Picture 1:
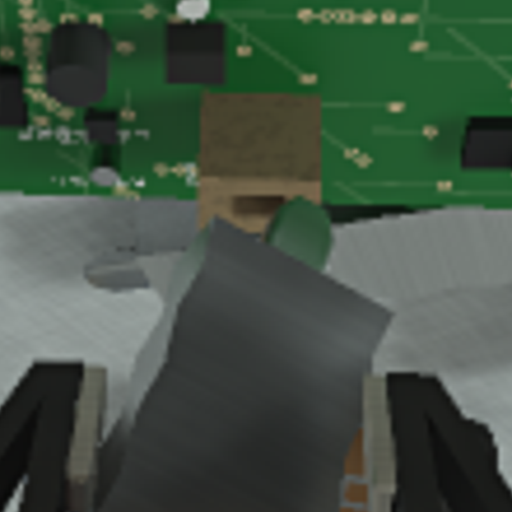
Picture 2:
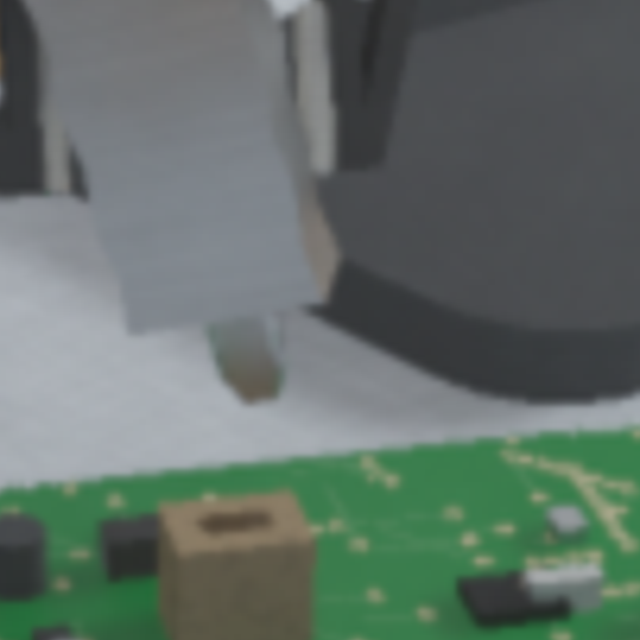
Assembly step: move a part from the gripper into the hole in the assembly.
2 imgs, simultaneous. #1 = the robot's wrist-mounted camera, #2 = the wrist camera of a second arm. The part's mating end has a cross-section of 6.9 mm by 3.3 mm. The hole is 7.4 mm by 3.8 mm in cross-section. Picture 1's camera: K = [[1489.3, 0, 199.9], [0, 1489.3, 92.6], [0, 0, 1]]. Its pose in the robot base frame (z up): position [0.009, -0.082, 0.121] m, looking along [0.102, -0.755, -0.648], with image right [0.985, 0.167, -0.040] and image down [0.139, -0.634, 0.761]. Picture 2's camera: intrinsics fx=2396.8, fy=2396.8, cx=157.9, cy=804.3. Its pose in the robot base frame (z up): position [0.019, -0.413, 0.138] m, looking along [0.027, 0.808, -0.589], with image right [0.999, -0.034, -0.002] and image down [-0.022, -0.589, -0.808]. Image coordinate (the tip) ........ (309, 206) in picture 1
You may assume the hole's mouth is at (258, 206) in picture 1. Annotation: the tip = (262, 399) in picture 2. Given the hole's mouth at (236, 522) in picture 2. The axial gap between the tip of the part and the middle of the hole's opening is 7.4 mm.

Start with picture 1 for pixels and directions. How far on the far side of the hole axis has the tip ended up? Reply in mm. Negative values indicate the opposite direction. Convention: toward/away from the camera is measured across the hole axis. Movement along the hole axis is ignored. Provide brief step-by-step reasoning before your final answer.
Picture 1: tip at (309, 206), hole at (258, 206)
Picture 2: tip at (262, 399), hole at (236, 522)
Let g be the gap along the axis, d the offset away from picture 1's camera, and s the offset to the right in picture 1
s ≈ 5.3 mm
In picture 1 it looks -0.1 mm out along the axis: 0.81 g + 0.59 d - 0.01 s = -0.1
In picture 2 it looks 12.0 mm out along the axis: 0.87 g - 0.47 d + 0.13 s = 12.0
Solving: g = 7.4 mm, d = -10.3 mm
Final answer: -10.3
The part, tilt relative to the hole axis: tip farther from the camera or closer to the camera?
Farther
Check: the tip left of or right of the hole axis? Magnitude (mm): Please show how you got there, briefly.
Tip at (309, 206), hole at (258, 206)
Gap along the axis ≈ 7.4 mm
Pushed straight in, it lands at (308, 148)
Its miss has a component of 50.0 px right
Scale that way ≈ 9.39 px/mm
Offset = 50.0 / 9.39 = 5.3 mm
Final answer: 5.3 mm right
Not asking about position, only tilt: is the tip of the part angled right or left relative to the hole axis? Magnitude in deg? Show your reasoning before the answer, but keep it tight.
Tip at (309, 206)
30 mm back along its center line: (224, 455)
If it were straight, that would be at (312, 483)
The difference has a component of 87.4 px left
At about 11.47 px/mm, that's 87.4 / 11.47 = 7.6 mm
Its back end leans asin(7.6 / 30) = 15° that way, so its tip points right
Final answer: 15° right
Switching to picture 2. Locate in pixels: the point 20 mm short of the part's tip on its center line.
(209, 209)
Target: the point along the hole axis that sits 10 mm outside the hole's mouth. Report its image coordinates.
(238, 428)
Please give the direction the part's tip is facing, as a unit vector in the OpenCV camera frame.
[0.27, 0.80, 0.54]
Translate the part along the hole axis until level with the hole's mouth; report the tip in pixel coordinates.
(260, 466)
